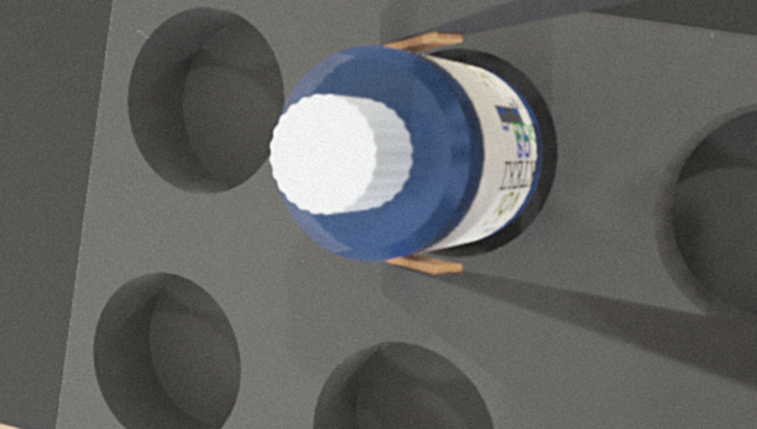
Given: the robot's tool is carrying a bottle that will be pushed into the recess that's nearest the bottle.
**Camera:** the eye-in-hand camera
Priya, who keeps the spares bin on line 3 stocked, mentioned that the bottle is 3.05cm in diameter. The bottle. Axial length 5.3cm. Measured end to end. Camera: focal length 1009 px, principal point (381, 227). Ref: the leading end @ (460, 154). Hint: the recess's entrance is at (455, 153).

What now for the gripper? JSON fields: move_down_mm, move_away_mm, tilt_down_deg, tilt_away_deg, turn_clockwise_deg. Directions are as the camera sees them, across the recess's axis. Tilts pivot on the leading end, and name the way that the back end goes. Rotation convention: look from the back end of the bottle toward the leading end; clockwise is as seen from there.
{"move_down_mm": -0.1, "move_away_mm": 2.2, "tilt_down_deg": 0, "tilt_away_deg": 0, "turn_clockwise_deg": 0}

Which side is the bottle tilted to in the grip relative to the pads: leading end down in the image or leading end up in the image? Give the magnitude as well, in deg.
0°
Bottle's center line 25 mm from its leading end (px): (405, 154)
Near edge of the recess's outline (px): (557, 153)
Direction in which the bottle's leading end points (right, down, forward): [0.41, -0.07, 0.91]

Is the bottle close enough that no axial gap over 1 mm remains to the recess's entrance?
No
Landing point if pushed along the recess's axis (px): (467, 154)
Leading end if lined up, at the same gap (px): (448, 153)
